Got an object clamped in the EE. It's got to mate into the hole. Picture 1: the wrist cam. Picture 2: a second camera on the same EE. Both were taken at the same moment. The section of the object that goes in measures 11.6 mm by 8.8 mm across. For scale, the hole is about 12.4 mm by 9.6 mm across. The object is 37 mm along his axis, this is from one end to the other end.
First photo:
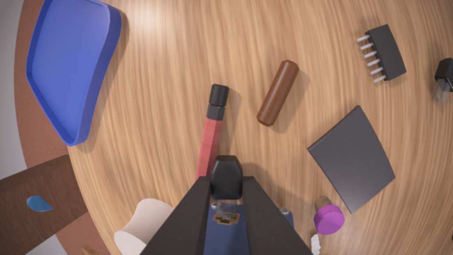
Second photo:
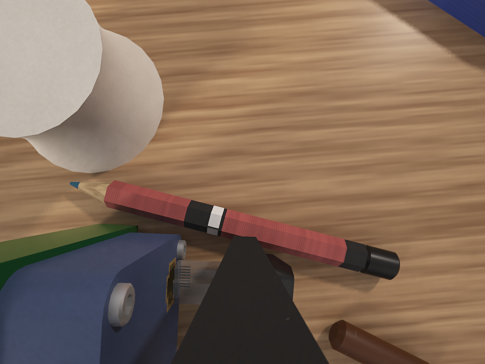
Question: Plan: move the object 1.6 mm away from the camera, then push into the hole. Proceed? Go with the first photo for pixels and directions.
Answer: Not yet. That move goes the wrong way. Twist the object 13° clockwise, as seen from its back end. Move the object 1.6 mm towards the camera. Then guide it straight in.
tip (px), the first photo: (226,214)
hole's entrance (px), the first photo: (226,217)
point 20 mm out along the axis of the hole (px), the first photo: (226,189)
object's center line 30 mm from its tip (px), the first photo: (226,169)
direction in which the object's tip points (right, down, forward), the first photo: [0.00, 0.98, 0.19]
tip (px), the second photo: (175,281)
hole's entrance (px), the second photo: (171,283)
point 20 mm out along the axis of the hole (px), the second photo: (235,286)
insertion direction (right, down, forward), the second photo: [-1.00, -0.04, -0.01]
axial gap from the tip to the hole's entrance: 1.1 mm
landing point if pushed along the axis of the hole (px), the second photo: (172,281)
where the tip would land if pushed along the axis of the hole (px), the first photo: (226,215)

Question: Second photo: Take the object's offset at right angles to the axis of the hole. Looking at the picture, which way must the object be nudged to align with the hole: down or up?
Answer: Down

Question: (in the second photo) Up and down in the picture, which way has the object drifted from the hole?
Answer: Up
